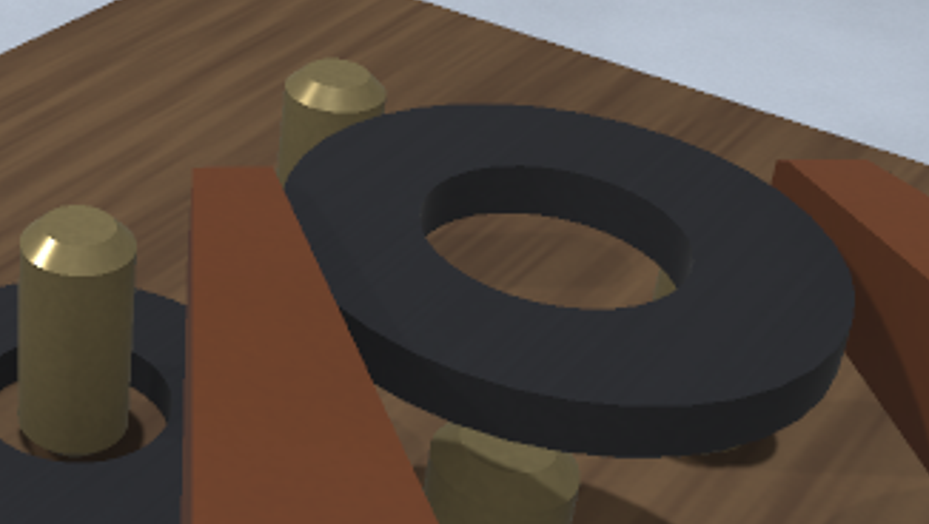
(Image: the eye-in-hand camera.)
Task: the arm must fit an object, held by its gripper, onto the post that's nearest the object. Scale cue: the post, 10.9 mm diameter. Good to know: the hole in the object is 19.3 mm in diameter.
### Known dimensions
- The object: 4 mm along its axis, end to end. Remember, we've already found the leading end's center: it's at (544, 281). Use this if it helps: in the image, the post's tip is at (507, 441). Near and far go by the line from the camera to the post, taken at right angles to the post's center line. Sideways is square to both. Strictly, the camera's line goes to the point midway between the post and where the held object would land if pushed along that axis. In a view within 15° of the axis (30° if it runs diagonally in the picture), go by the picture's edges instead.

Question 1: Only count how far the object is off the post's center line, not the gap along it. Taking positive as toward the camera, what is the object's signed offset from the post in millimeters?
-6.3 mm
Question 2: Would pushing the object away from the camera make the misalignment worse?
Yes
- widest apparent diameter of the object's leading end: 573 px
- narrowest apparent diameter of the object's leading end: 292 px
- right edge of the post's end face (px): (556, 453)
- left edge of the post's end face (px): (460, 429)
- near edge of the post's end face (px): (502, 470)
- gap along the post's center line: 10.6 mm
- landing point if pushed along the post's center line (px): (523, 393)
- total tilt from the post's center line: 0°
